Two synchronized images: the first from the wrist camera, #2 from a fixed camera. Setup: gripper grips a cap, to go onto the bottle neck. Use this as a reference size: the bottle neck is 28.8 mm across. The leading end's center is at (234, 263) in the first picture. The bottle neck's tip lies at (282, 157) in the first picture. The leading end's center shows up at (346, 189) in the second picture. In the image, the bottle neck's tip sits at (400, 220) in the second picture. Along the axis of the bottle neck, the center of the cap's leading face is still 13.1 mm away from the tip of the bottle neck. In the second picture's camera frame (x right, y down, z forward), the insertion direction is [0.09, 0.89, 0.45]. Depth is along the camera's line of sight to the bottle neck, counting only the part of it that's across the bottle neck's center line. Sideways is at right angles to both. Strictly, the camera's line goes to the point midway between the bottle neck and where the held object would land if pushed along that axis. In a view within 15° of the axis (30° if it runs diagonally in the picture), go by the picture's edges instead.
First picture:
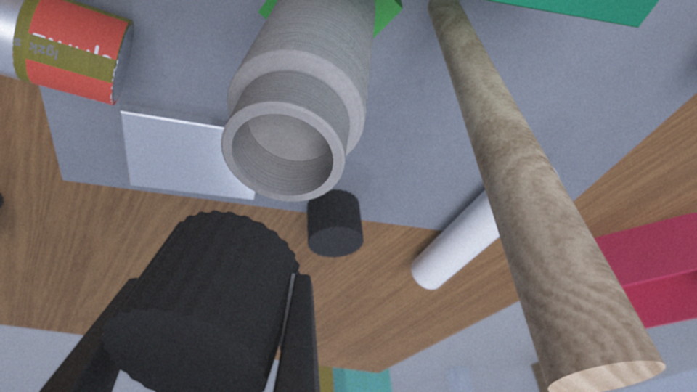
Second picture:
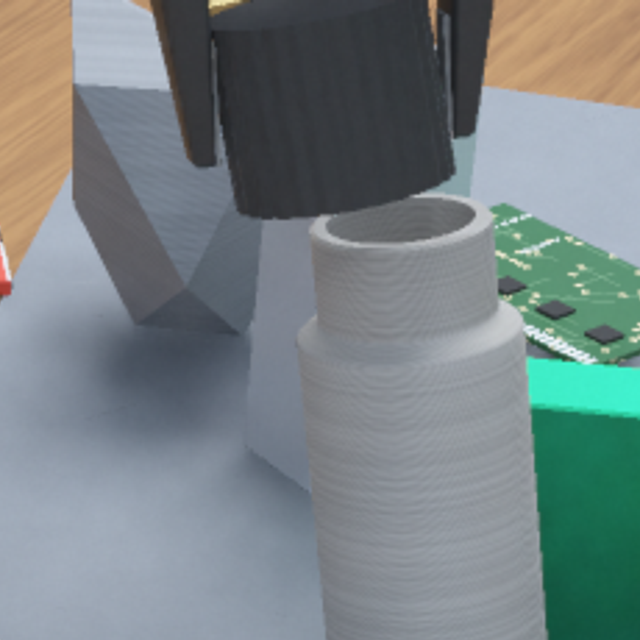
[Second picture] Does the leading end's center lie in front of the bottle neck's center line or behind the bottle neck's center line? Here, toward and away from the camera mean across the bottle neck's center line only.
In front

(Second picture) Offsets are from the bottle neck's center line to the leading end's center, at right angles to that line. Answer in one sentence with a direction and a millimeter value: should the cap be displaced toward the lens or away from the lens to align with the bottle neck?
It should be displaced 25 mm away from the lens.

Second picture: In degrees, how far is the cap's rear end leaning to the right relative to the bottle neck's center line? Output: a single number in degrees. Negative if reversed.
-5

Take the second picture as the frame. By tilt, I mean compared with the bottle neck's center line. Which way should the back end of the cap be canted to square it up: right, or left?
It should be canted right.

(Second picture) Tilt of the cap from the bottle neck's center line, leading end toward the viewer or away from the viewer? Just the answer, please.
Toward
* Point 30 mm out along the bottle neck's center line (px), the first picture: (250, 260)
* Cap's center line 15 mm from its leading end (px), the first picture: (210, 312)
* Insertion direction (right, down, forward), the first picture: [0.08, -0.68, 0.73]
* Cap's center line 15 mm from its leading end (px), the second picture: (328, 89)
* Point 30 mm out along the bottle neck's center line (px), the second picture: (384, 30)
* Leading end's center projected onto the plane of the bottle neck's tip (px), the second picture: (354, 274)
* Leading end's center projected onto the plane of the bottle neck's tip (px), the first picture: (248, 224)
